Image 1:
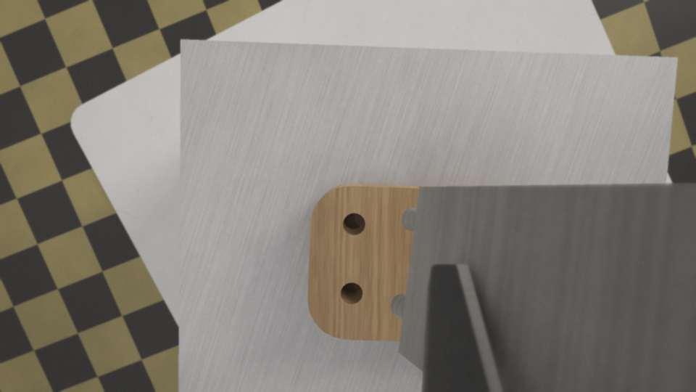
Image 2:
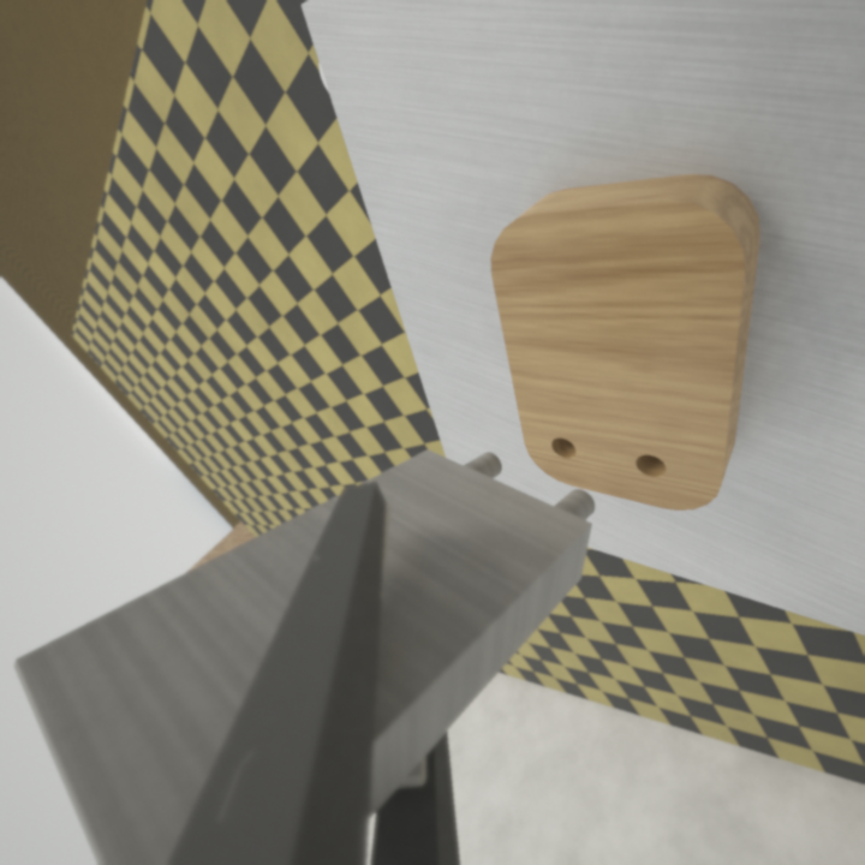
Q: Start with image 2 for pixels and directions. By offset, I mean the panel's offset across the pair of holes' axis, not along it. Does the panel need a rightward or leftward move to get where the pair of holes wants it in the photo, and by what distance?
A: Rightward, 10 mm

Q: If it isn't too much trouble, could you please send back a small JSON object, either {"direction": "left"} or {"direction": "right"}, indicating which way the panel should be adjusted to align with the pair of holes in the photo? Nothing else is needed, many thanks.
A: {"direction": "right"}

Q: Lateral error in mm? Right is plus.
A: -10 mm

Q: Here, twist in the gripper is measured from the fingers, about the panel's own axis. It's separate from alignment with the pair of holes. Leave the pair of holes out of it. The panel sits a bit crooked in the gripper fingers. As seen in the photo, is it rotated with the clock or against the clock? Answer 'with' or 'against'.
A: with

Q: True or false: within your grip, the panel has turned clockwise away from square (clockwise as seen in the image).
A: True

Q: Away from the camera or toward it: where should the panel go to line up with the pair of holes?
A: Away from it

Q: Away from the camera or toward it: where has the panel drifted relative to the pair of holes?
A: Toward it

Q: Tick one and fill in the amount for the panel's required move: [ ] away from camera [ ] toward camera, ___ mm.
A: Away from camera, 9 mm

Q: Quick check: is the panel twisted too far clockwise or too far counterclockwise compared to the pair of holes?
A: clockwise

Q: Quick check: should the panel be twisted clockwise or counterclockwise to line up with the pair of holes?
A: counterclockwise

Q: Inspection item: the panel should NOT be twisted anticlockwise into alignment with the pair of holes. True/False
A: False

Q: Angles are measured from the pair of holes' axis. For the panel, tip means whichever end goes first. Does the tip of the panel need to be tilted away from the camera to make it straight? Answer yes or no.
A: no

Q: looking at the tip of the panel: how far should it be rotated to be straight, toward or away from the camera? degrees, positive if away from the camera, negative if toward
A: -15°

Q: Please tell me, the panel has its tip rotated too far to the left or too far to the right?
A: Too far to the right.

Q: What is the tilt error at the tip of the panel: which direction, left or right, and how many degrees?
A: Right, 12°

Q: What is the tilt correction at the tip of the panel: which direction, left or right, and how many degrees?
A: Left, 12°
